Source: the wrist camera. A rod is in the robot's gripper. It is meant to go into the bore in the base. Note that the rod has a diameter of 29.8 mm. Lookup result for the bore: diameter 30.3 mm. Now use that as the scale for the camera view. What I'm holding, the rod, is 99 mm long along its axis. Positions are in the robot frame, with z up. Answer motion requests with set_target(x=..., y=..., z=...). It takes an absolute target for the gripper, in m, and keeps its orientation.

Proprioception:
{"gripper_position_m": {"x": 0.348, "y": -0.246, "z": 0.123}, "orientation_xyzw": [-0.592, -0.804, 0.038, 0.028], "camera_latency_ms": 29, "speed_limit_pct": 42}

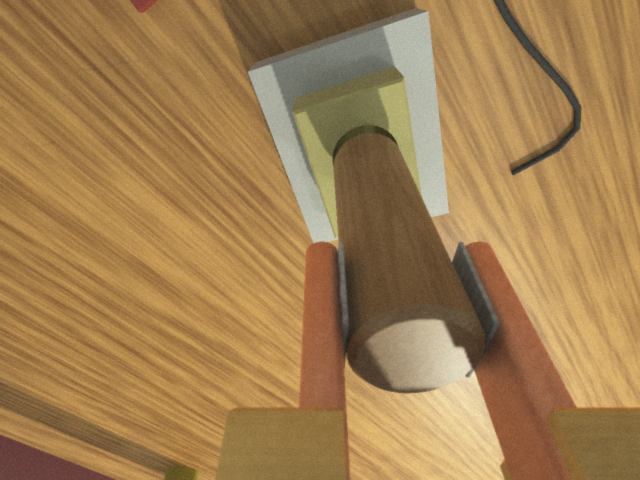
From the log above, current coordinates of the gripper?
{"x": 0.348, "y": -0.246, "z": 0.123}
